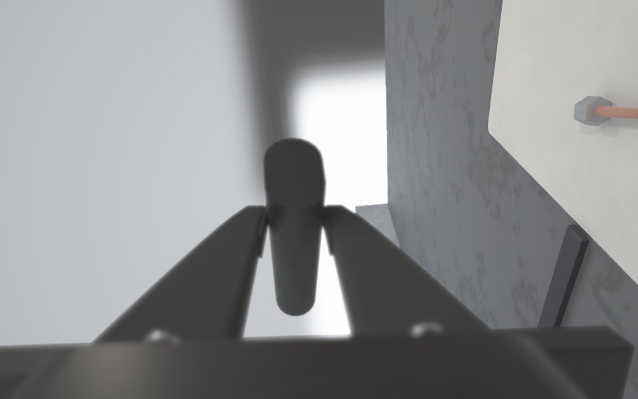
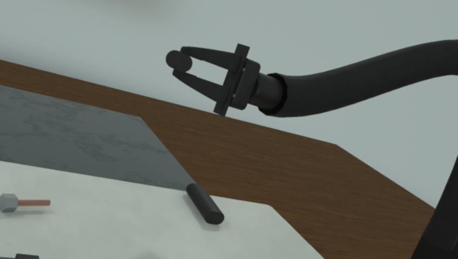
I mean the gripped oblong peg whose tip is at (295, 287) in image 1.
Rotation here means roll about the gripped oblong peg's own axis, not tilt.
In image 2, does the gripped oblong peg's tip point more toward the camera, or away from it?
toward
